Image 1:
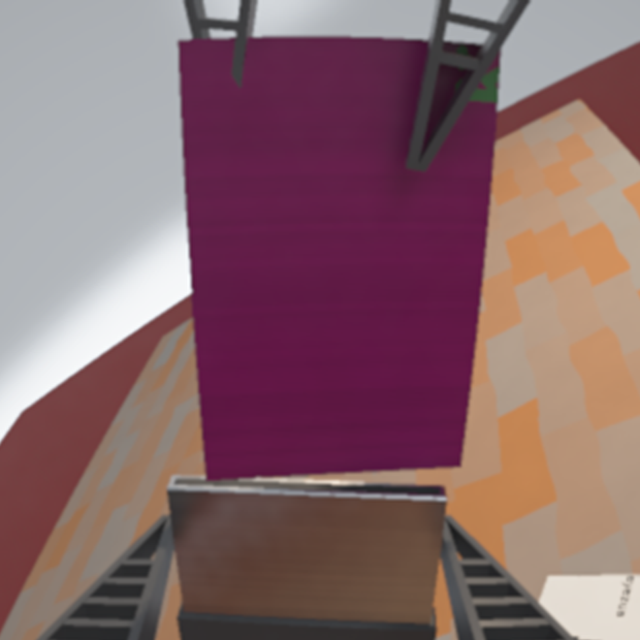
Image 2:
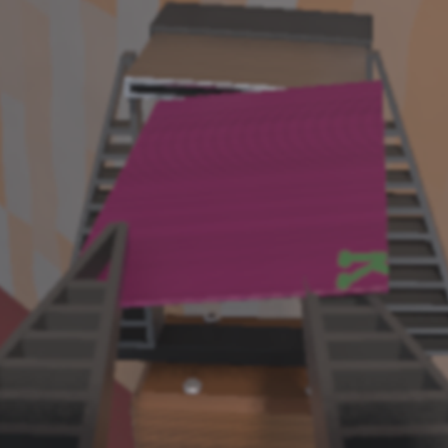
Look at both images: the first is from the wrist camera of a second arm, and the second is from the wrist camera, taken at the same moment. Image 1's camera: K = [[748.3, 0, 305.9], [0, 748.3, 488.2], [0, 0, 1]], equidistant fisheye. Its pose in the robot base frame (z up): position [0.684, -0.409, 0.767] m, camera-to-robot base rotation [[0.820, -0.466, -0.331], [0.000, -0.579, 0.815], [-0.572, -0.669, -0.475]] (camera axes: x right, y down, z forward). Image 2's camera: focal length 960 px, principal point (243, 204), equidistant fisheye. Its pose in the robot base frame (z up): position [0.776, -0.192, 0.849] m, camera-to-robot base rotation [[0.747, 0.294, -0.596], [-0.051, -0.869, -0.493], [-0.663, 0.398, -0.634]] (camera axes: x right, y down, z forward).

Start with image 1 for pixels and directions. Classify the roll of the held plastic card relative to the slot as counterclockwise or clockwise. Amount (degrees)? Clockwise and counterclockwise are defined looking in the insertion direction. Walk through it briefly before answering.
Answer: Across its tip, its midline runs from (212, 480) to (454, 467)
Matched to the slot, that would run from (214, 468) to (457, 478)
So it's rolled about 10° counterclockwise
Final answer: Counterclockwise, 10°

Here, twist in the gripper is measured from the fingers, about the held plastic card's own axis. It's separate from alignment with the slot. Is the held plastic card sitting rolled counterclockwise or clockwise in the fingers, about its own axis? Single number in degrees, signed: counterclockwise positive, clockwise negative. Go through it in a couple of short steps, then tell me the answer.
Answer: Across its tip, its midline runs from (212, 480) to (454, 467)
Square in the fingers, that would run from (214, 468) to (457, 478)
So it's rolled about 10° counterclockwise
Final answer: 10

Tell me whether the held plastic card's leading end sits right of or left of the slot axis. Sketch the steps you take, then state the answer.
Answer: Tip at (335, 473), slot at (306, 486)
Gap along the axis ≈ 1.9 mm
Pushed straight in, it lands at (335, 480)
Its miss has a component of 29.4 px right
Scale that way ≈ 4.8 px/mm
Offset = 29.4 / 4.8 = 6.1 mm
Final answer: Right

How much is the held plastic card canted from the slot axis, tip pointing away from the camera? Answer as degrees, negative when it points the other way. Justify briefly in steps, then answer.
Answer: Tip at (335, 473)
50 mm back along its center line: (341, 238)
If it were straight, that would be at (339, 237)
The difference has a component of 1.0 px toward the camera
At about 1.41 px/mm, that's 1.0 / 1.41 = 0.7 mm
Its tail end leans asin(0.7 / 50) = 1° that way, so its tip points away from the camera
Final answer: 1

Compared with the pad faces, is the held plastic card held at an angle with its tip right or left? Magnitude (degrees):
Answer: Right, 8°

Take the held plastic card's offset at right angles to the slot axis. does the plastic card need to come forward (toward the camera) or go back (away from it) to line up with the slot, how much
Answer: forward, 2.0 mm
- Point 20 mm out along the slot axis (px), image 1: (305, 400)
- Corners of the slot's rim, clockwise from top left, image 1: (176, 477), (440, 487), (441, 494), (173, 484)
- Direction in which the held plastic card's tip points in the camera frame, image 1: [0.00, 0.82, 0.57]
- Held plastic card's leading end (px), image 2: (267, 91)
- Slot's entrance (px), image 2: (243, 95)
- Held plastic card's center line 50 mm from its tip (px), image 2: (242, 191)
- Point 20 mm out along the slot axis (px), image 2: (231, 129)
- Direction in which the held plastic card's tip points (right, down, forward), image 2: [0.12, -0.49, 0.87]
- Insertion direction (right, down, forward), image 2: [0.12, -0.47, 0.87]
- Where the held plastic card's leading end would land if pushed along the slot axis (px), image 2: (268, 88)
